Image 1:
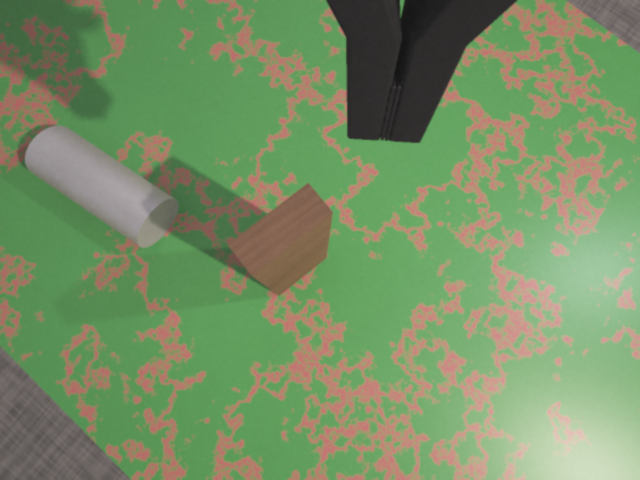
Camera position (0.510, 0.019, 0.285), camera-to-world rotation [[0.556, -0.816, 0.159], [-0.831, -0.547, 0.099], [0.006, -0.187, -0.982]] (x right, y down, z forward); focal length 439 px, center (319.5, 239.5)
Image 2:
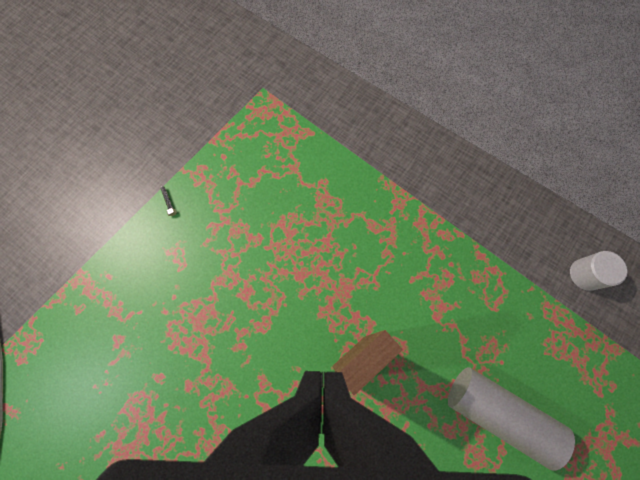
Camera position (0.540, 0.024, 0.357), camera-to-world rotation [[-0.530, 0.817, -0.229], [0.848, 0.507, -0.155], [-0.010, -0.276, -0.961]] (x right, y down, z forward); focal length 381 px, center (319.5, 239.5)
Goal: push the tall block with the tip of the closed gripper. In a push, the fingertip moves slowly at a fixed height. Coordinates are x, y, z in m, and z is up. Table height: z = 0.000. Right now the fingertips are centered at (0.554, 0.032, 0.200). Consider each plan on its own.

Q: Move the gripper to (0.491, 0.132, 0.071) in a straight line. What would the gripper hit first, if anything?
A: Nothing

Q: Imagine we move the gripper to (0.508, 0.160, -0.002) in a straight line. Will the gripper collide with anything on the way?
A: Yes

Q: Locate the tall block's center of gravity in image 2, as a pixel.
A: (360, 359)

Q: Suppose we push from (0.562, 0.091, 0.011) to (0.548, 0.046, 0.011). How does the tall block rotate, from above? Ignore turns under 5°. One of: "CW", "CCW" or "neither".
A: CW

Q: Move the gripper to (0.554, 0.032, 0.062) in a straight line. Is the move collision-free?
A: No

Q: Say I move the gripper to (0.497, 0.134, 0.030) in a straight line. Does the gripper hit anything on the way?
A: Yes.
